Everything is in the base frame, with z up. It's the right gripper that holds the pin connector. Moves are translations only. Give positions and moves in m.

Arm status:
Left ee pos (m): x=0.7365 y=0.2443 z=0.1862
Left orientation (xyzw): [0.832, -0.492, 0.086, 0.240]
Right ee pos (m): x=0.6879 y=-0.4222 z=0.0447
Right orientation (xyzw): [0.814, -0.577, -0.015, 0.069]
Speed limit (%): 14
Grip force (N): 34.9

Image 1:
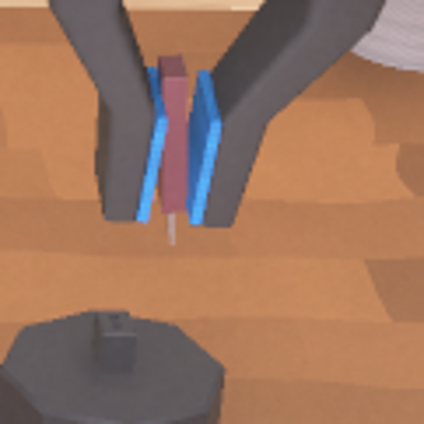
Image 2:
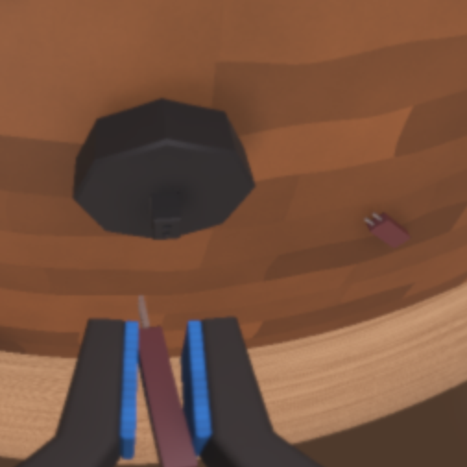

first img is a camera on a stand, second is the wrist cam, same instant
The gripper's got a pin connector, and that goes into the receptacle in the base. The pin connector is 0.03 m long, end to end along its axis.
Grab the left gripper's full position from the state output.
x=0.7365 y=0.2443 z=0.1862
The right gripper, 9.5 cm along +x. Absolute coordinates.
x=0.7829 y=-0.4222 z=0.0447
